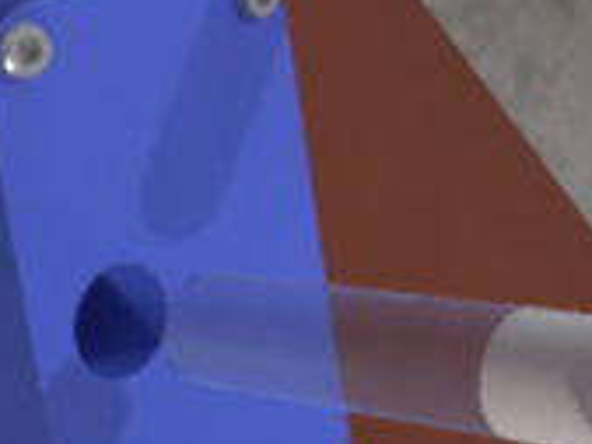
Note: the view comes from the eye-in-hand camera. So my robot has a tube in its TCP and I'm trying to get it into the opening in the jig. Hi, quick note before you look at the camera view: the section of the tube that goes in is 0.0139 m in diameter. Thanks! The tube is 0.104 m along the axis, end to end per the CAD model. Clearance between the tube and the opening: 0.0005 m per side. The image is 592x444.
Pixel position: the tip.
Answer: (204, 326)
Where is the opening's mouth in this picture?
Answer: (122, 320)
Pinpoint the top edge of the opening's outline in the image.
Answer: (133, 262)
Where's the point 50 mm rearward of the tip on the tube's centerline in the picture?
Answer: (513, 372)
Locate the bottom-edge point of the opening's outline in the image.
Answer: (111, 379)
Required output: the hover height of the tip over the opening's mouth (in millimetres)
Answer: 13.5 mm
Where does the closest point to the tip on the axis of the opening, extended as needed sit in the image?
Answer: (200, 329)
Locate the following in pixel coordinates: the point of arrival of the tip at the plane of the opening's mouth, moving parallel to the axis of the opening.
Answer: (127, 317)
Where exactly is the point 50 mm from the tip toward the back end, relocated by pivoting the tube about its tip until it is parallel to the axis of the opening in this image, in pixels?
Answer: (539, 365)
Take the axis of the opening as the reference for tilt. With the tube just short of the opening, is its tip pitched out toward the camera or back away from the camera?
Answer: Back away from the camera
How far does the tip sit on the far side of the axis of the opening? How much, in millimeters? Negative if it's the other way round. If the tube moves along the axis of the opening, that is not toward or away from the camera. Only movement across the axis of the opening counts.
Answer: +0.6
